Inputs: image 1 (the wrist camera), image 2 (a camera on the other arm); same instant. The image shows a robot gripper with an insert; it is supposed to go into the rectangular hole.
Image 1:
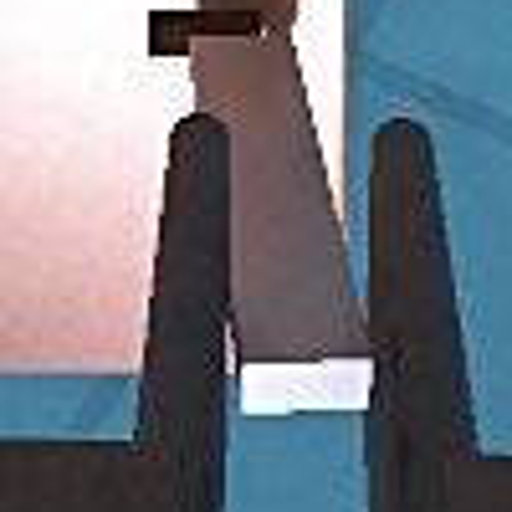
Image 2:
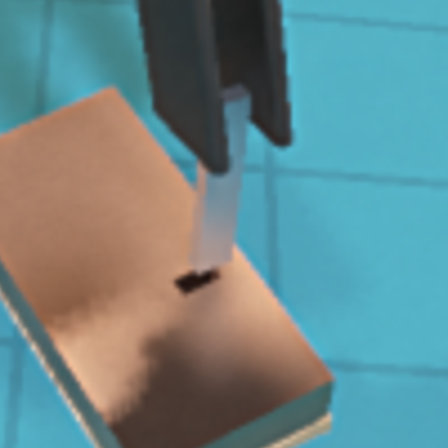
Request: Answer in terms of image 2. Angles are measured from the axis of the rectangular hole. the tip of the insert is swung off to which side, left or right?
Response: left

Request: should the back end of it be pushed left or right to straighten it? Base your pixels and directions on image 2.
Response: left

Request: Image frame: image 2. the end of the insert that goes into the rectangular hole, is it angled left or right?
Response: left

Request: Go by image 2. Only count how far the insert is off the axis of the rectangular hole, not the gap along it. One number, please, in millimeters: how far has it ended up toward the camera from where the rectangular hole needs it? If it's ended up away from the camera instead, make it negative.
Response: -2 mm

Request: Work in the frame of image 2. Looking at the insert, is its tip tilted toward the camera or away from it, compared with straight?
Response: toward

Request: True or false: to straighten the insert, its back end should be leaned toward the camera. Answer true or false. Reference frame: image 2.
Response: true

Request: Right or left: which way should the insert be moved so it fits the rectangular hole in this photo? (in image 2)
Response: left

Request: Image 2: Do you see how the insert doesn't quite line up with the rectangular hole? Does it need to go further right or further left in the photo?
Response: It needs to go further left.
